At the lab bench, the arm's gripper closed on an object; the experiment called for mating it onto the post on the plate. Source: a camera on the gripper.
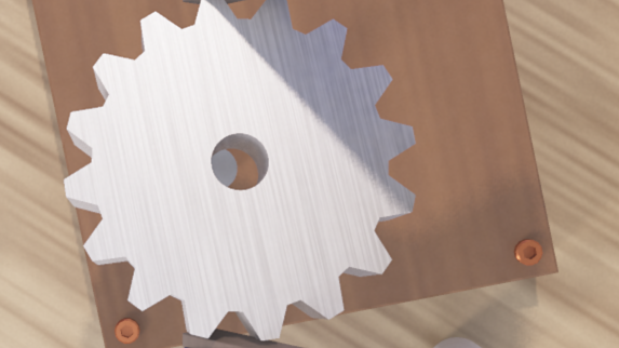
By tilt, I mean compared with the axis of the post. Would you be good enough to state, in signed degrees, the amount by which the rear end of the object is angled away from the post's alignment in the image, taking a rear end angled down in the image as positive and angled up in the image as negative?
-10°
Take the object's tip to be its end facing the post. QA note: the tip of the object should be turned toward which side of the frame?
Right
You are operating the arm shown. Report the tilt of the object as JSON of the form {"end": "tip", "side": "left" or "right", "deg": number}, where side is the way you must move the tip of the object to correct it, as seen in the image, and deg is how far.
{"end": "tip", "side": "right", "deg": 3}
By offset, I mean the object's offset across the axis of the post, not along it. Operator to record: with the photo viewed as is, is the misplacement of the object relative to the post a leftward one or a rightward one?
Rightward
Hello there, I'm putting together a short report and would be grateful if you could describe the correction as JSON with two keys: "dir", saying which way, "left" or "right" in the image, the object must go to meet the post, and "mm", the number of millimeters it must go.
{"dir": "left", "mm": 2.1}
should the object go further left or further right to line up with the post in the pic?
further left
